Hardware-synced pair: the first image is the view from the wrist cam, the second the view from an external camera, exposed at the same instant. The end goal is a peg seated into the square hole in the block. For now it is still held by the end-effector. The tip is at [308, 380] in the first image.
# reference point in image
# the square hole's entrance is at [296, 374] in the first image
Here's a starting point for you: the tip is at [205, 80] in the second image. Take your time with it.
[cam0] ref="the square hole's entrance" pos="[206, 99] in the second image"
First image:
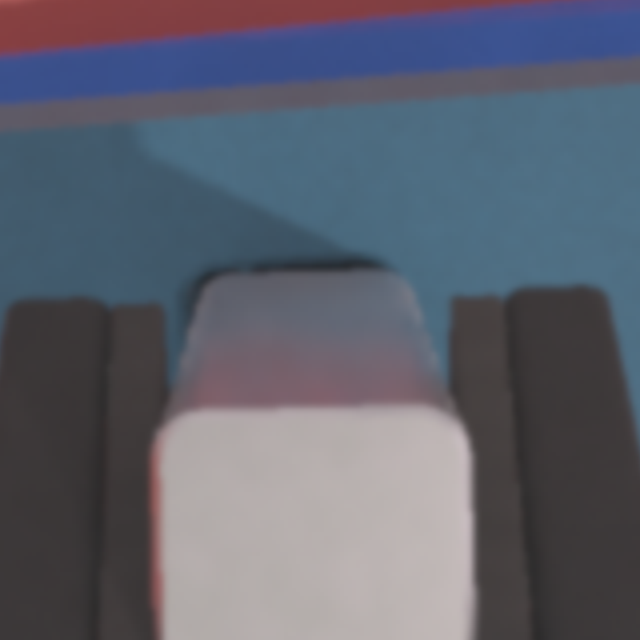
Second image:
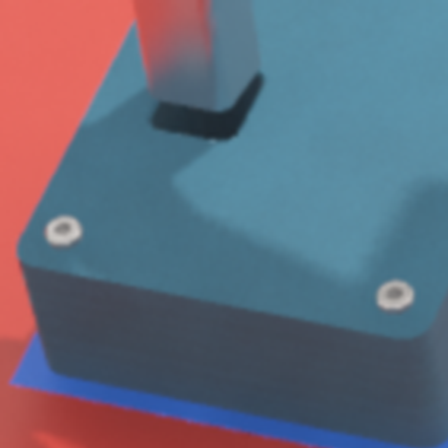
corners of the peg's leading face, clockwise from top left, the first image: [198, 274], [413, 269], [419, 486], [203, 491]
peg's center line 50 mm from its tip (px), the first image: [312, 519]
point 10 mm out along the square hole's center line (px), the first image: [266, 406]
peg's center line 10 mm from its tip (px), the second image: [194, 14]
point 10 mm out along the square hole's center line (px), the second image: [193, 42]
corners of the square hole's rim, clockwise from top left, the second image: [180, 58], [266, 74], [232, 141], [145, 125]
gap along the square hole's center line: 2 mm
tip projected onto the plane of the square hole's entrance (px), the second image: [208, 93]
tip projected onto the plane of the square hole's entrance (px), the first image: [315, 372]
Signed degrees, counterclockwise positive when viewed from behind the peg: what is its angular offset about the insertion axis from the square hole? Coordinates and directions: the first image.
-3
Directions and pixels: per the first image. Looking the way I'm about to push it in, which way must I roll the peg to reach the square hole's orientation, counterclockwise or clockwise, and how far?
Counterclockwise, 3°.
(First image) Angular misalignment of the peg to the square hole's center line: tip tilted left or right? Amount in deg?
left, 9°
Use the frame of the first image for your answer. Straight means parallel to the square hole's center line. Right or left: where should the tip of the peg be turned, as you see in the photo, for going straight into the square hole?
right
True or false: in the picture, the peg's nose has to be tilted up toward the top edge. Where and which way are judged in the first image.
True
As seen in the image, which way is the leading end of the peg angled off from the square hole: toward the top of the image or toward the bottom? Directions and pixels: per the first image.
bottom
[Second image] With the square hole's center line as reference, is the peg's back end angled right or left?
right
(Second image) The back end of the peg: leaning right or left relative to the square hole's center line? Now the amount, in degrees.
right, 2°
